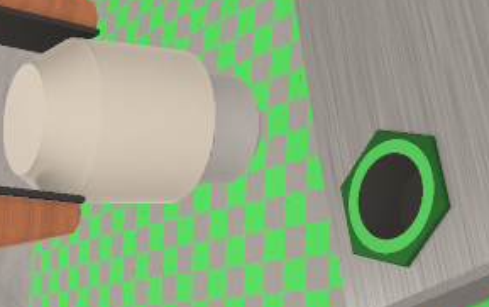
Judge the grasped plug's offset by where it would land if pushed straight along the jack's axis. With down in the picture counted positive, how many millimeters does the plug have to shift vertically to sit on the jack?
6.2 mm

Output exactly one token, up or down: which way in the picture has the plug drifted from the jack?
up

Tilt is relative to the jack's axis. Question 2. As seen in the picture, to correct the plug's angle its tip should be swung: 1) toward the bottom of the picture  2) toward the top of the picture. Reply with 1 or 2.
1

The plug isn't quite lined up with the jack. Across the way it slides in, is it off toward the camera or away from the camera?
toward
